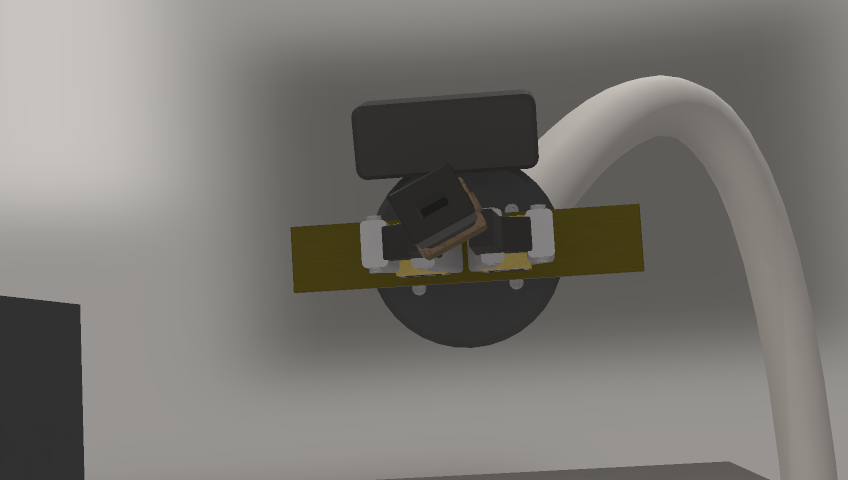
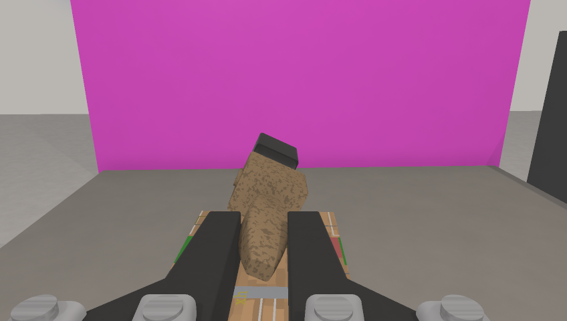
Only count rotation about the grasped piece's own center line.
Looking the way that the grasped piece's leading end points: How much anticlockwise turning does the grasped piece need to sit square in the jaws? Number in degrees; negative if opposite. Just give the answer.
25
